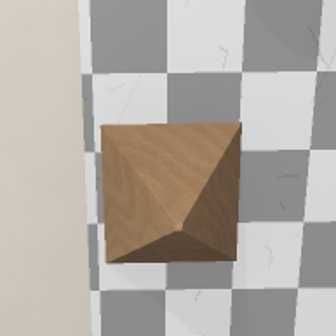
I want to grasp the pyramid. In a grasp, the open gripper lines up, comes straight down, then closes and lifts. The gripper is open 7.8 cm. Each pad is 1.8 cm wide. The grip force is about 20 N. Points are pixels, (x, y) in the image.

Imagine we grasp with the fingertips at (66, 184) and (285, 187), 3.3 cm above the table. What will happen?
It's held firmly, and lifts cleanly.
